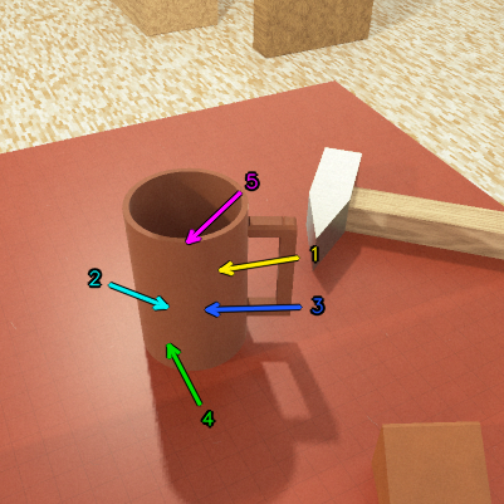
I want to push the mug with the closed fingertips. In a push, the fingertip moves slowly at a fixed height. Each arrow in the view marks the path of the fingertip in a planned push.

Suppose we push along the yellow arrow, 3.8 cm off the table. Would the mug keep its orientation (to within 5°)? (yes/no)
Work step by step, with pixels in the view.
The push goes from [297, 257] to [221, 270].
In the view, it goes mostly left.
The center of mass is at [202, 279]. Projected to the push's height, it's at [202, 289].
The push's line passes above the center of mass.
Pushing left, above the center of mass, turns it counterclockwise.
Answer: no
